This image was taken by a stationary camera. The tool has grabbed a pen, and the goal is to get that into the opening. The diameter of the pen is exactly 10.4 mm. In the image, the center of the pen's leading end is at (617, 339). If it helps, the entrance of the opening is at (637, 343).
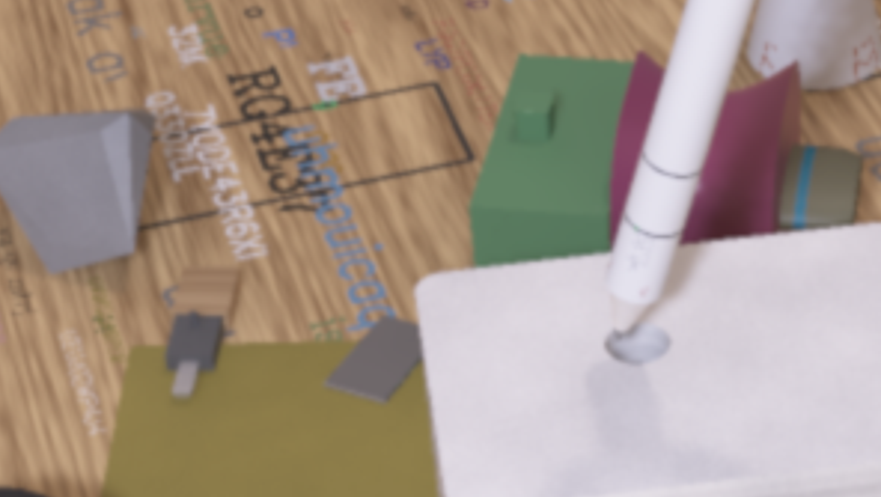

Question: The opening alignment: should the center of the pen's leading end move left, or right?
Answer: Right

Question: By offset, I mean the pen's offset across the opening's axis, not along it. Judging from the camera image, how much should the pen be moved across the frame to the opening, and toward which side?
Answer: 3.6 mm toward the right

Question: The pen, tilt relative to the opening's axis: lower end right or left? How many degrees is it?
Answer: Left, 16°

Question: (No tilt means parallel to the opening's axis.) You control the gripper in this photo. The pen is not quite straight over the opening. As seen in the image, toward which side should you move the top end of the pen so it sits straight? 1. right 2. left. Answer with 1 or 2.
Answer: 2

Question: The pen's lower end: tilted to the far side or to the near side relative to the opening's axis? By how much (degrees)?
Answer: Far side, 2°

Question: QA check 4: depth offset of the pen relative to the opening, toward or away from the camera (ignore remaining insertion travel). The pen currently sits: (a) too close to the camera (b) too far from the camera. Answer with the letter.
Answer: a

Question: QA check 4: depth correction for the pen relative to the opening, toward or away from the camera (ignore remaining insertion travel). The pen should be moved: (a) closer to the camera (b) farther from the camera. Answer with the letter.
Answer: b

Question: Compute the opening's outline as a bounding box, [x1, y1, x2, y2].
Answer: [604, 322, 670, 364]

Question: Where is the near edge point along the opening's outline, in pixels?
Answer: (638, 364)

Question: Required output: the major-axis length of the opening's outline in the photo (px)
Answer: 66 px

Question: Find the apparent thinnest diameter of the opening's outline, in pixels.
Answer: 42 px

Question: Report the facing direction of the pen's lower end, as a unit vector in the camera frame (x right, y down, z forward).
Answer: [-0.27, 0.69, 0.67]

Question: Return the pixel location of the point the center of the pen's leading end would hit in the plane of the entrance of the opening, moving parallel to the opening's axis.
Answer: (618, 358)

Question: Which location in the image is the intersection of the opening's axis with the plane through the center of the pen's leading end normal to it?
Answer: (636, 323)
